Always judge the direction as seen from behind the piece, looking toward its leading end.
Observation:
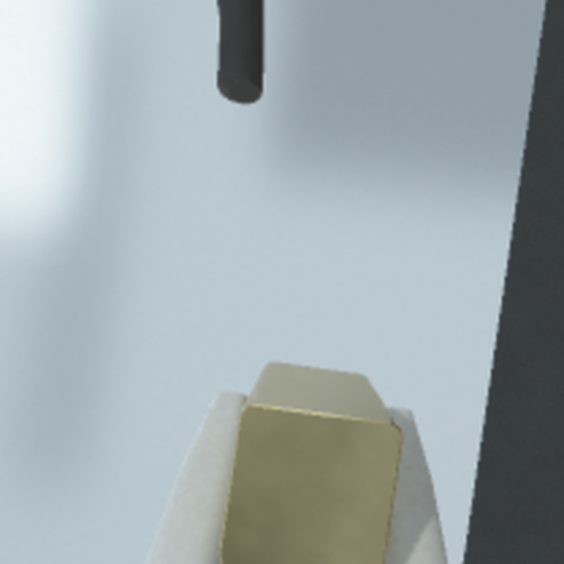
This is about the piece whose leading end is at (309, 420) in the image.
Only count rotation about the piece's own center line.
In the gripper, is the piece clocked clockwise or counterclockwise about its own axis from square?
clockwise
